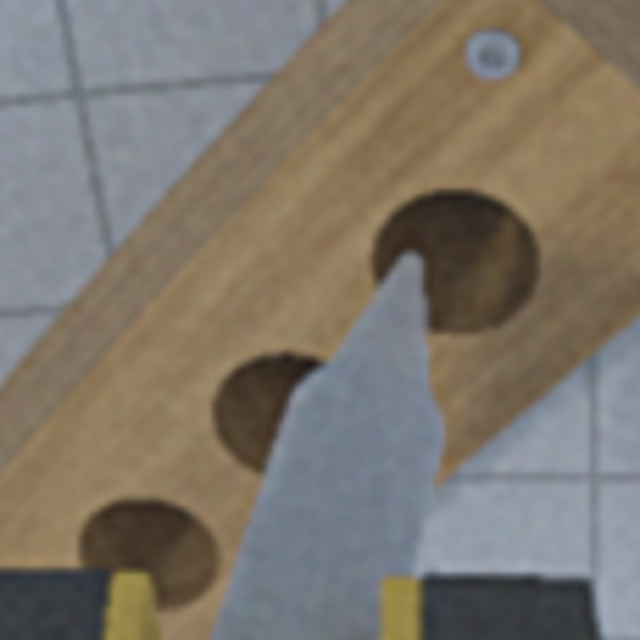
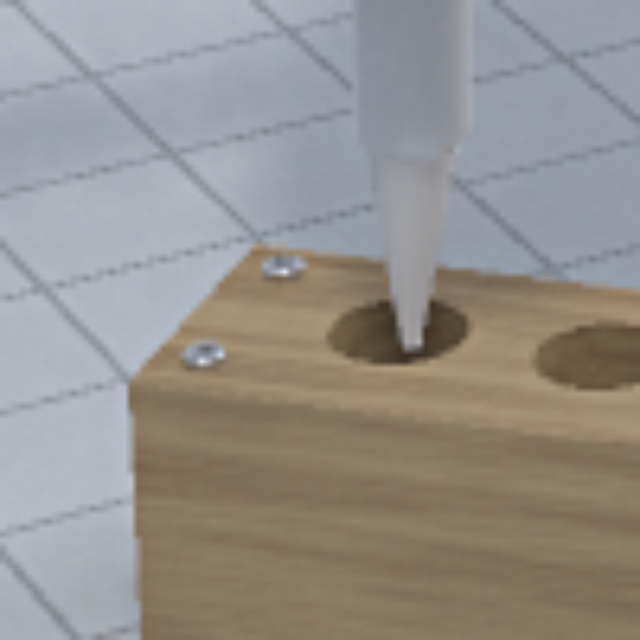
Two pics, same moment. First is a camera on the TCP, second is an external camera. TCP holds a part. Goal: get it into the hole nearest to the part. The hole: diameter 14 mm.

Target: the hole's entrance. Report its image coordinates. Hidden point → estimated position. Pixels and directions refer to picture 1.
(455, 263)
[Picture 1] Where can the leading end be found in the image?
(410, 263)
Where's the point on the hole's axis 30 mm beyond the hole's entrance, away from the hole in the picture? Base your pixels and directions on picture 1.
(443, 474)
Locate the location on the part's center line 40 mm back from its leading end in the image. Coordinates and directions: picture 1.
(327, 564)
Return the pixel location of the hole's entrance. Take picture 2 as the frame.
(398, 331)
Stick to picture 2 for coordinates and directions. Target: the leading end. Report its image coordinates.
(411, 345)
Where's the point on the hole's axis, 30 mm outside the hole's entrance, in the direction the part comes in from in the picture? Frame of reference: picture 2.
(388, 56)
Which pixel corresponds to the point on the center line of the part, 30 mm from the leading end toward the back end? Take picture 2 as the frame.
(411, 78)
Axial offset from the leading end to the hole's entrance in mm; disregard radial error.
0 mm
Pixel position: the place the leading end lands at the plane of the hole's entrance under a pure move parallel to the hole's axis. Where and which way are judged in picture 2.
(411, 347)
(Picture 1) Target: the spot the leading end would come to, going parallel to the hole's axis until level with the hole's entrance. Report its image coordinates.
(411, 262)
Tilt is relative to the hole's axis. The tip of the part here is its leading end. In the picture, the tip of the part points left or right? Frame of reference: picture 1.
right
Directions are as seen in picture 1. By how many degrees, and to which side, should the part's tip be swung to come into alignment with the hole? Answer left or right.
5 degrees, left
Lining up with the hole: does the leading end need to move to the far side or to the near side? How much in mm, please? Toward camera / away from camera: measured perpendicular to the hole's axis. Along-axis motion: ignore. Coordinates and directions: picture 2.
Far side, 3 mm
